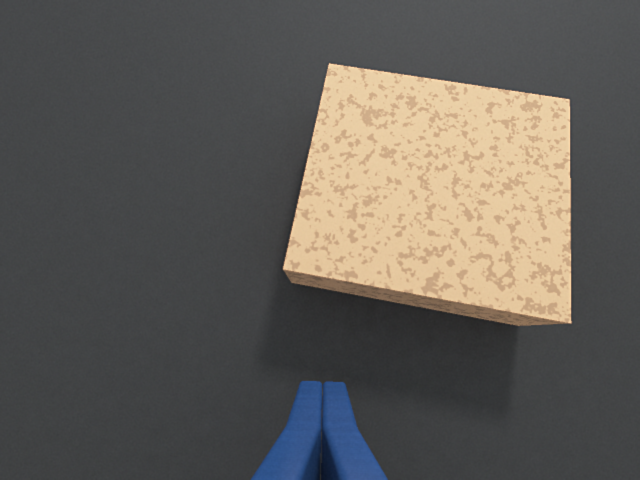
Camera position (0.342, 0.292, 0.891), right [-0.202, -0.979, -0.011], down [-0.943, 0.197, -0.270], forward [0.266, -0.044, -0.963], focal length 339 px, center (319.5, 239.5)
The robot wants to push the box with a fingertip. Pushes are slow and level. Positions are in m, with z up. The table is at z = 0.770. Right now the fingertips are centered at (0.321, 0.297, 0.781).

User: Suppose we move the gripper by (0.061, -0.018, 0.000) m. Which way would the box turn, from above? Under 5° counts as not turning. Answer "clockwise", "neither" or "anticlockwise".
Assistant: clockwise

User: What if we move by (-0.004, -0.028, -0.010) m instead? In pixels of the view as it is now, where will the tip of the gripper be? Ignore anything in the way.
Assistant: (409, 399)
